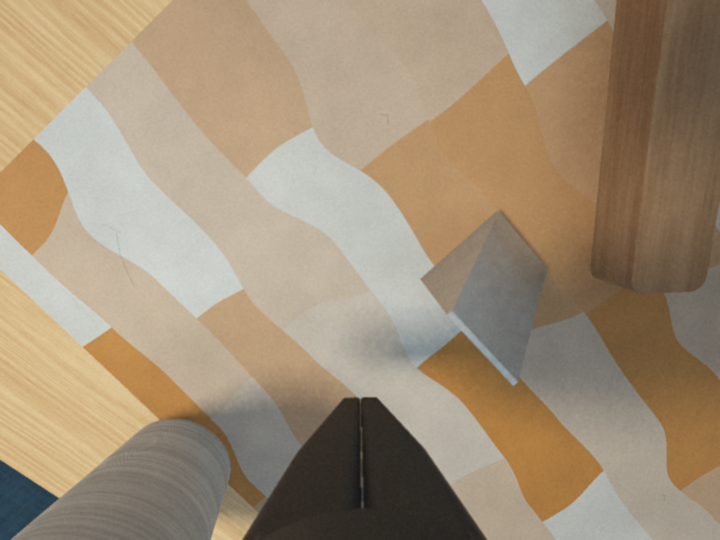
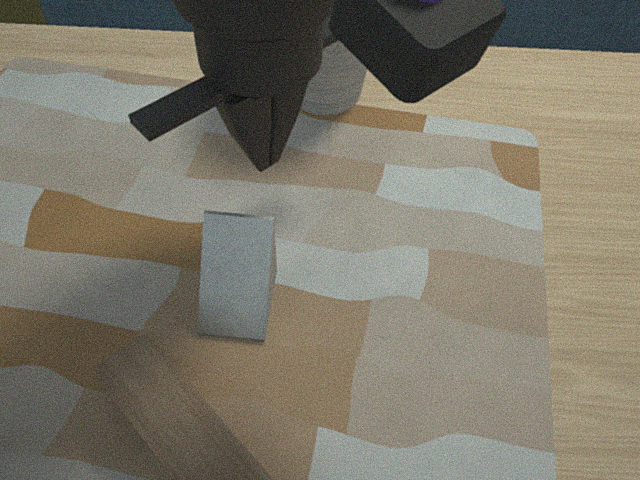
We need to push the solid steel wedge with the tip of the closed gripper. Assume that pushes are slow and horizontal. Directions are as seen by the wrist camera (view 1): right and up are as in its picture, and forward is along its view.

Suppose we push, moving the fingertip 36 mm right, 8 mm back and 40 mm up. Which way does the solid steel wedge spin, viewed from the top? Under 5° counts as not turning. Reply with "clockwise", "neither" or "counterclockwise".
clockwise
